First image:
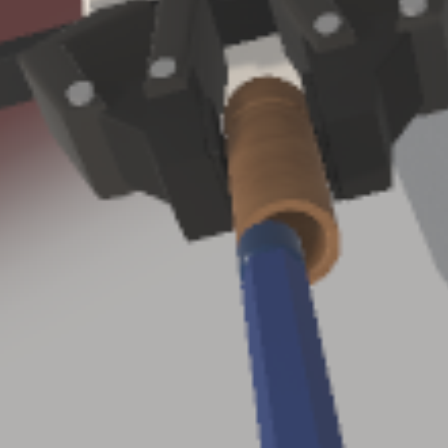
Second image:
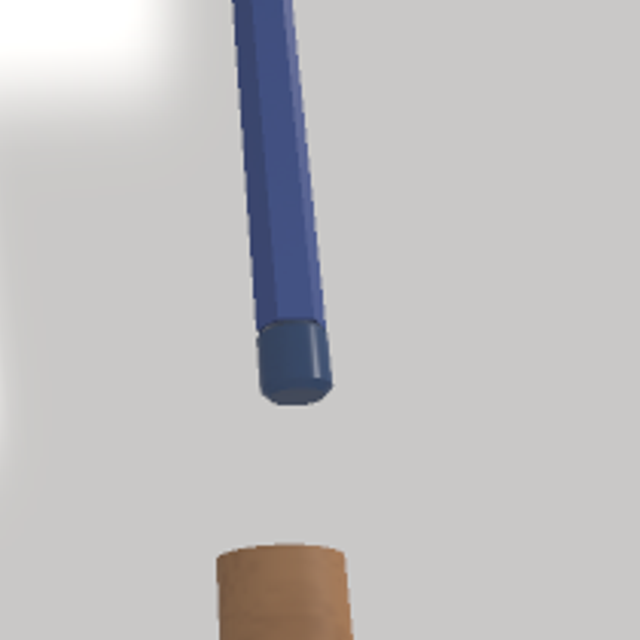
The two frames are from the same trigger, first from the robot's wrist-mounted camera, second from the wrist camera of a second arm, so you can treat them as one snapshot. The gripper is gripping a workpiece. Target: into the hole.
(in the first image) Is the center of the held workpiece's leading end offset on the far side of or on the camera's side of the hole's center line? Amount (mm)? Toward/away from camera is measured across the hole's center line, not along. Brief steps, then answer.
The first image: leading end at (268,246), hole at (289,245)
The second image: leading end at (297,397), hole at (279,559)
Let g be the gap along the axis, d the offset away from the first image's camera, and s the offset to the right in the first image
s ≈ -2.9 mm
In the first image it looks -0.4 mm out along the axis: 0.5 g + 0.86 d + 0.01 s = -0.4
In the second image it looks 18.6 mm out along the axis: 0.98 g - 0.21 d + 0.01 s = 18.6
Solving: g = 16.8 mm, d = -10.2 mm
So: camera's side, 10.2 mm
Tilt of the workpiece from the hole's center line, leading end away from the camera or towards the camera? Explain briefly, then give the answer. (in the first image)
Leading end at (268,246)
30 mm back along its center line: (288,365)
If it were straight, that would be at (288,374)
The difference has a component of 9.4 px towards the camera
At about 7.07 px/mm, that's 9.4 / 7.07 = 1.3 mm
Its rear end leans asin(1.3 / 30) = 2° that way, so its leading end points away from the camera
So: away
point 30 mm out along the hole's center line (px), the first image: (309,360)
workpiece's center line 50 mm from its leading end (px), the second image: (267,57)
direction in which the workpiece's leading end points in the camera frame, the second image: [0.01, 0.91, -0.41]
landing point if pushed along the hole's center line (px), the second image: (309,538)
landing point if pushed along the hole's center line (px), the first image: (259,188)
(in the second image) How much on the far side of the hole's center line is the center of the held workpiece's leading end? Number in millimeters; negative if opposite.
-10.0
